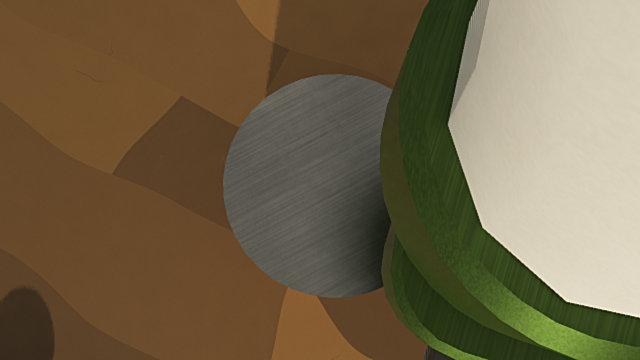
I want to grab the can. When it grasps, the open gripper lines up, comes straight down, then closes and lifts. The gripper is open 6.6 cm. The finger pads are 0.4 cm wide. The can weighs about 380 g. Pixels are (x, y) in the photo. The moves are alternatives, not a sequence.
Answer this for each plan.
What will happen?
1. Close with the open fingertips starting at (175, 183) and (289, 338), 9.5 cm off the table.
The fingers miss it, and close on air.
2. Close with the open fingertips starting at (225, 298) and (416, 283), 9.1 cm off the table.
It slips out as the fingers close.
